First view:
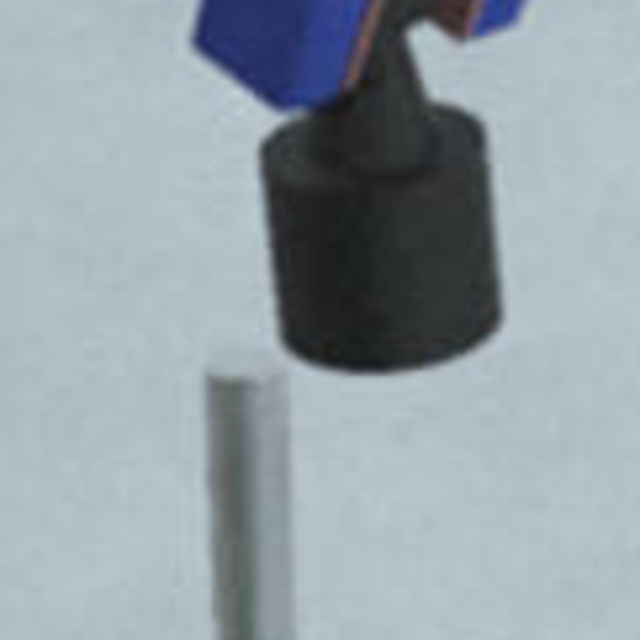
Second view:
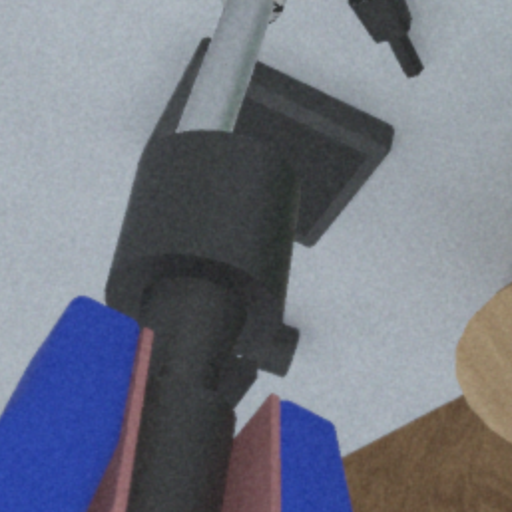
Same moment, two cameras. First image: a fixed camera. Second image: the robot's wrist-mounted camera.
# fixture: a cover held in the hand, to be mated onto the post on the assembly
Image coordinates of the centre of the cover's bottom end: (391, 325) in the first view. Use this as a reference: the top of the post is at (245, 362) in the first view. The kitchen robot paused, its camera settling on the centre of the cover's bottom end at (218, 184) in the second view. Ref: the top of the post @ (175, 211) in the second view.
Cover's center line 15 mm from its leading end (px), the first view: (375, 171)
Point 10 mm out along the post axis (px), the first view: (241, 259)
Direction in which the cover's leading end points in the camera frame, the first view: [-0.01, 0.91, 0.42]
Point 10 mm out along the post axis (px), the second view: (155, 268)
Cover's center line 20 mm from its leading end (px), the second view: (189, 326)
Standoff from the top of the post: 7.6 mm
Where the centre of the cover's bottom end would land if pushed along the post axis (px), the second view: (233, 140)
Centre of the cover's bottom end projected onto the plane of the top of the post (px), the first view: (394, 404)
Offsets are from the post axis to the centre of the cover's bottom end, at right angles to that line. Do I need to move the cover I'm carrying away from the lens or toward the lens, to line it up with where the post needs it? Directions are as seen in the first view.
I need to move it away from the lens.
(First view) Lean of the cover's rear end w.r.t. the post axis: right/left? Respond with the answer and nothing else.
Left
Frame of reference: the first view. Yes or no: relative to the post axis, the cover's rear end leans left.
Yes
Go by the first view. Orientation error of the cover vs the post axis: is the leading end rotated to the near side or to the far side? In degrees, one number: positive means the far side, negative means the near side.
4
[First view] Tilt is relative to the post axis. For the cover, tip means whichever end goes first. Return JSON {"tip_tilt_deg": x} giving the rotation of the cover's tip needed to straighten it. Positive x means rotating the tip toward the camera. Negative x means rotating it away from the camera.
{"tip_tilt_deg": 4}
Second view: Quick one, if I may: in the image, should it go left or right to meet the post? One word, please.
left
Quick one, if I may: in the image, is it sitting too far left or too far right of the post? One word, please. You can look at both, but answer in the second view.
right
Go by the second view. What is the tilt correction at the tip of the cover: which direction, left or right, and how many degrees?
Right, 5°
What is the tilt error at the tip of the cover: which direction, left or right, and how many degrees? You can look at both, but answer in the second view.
Left, 5°
